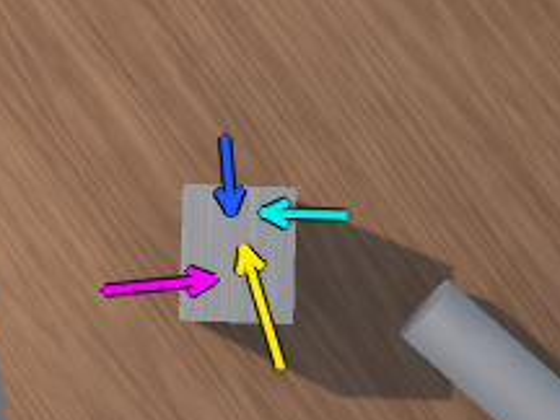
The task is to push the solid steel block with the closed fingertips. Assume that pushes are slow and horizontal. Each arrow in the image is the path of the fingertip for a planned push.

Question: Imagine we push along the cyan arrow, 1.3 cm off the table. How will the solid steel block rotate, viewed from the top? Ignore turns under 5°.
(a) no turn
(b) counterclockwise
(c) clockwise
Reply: b

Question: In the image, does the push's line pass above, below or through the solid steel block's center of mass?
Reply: Above it

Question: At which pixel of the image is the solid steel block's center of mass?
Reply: (234, 253)
